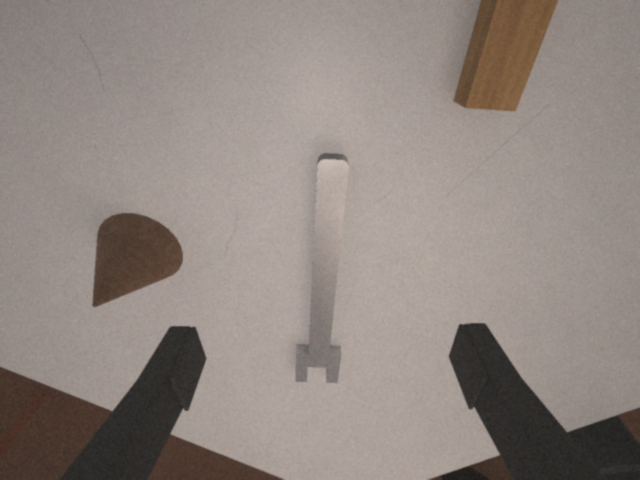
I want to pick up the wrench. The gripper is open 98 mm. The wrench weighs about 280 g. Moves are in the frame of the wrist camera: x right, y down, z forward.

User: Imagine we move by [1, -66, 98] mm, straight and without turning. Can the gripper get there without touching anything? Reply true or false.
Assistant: false
